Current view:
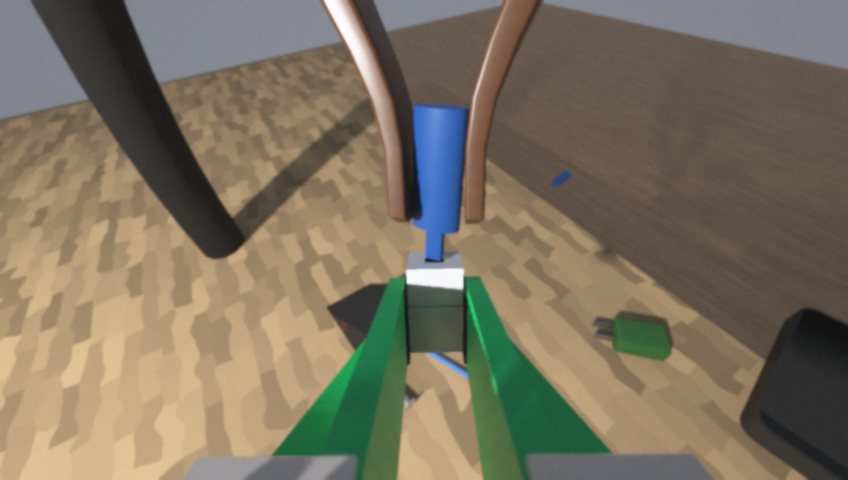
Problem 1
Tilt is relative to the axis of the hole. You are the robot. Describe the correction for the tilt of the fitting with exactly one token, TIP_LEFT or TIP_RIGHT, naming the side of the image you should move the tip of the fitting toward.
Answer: TIP_RIGHT
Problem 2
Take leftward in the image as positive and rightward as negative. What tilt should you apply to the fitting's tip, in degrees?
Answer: -3°
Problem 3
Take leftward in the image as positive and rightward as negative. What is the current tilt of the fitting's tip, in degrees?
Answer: 3°
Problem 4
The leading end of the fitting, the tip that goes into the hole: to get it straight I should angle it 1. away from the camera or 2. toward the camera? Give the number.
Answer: 2
